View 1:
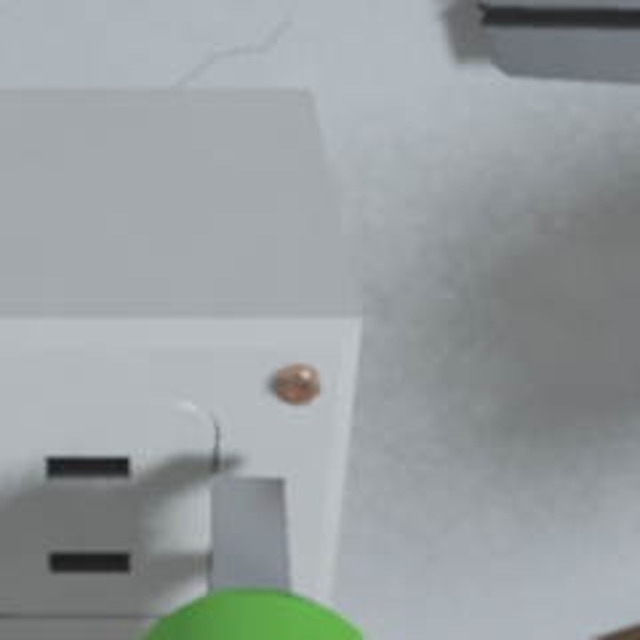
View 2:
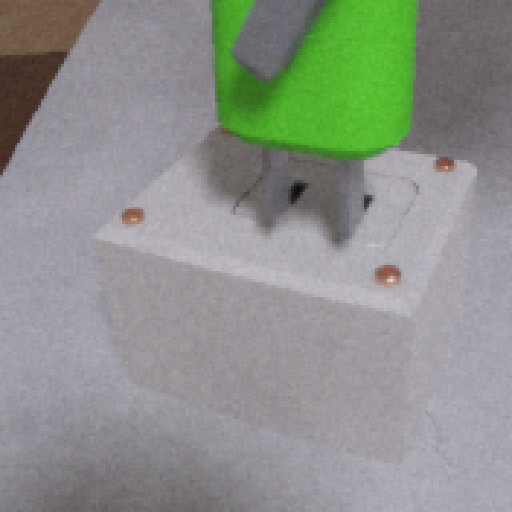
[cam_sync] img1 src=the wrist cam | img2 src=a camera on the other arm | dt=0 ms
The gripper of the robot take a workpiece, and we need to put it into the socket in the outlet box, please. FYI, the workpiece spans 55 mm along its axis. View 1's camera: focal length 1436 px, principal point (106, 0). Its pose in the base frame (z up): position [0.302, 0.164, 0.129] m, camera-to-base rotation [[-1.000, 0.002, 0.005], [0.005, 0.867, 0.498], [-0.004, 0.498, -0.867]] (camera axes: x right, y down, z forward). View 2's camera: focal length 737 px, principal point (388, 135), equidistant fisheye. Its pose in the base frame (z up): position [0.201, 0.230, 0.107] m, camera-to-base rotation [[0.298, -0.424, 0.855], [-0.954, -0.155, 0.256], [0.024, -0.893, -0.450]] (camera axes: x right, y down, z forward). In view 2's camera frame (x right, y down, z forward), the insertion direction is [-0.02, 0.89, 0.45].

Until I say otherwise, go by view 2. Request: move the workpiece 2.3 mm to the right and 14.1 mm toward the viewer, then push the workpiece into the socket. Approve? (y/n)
No. That move goes the wrong way. Tilt the workpiece's back end 2.7 deg toward the viewer, pivoting on its leading end. Shift the workpiece 2.3 mm to the right and 14.1 mm away from the viewer. Then guide it straight in.
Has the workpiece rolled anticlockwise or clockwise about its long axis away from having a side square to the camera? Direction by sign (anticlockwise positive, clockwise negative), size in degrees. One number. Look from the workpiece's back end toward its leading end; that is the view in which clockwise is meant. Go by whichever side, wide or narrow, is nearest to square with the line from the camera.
-22.8
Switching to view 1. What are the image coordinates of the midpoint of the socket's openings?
(88, 516)
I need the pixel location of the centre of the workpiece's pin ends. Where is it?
(244, 528)
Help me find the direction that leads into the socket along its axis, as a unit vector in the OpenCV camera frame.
[0.00, -0.50, 0.87]
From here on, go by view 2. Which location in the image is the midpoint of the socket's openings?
(327, 199)
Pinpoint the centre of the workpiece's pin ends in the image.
(313, 223)
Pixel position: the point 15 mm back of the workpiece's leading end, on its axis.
(312, 136)
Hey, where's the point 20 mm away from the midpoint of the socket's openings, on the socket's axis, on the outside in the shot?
(325, 95)
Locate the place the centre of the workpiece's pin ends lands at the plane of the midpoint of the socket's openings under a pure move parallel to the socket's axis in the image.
(314, 245)
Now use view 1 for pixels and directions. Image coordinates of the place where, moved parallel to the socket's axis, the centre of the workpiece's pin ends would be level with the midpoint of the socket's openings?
(240, 491)
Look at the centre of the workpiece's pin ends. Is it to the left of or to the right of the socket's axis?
right
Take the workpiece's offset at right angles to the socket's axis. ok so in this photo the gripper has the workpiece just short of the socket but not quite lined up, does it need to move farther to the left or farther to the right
farther to the left
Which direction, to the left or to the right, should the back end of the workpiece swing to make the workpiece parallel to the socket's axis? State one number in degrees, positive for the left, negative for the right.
-2.9
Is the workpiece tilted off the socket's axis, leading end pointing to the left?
no
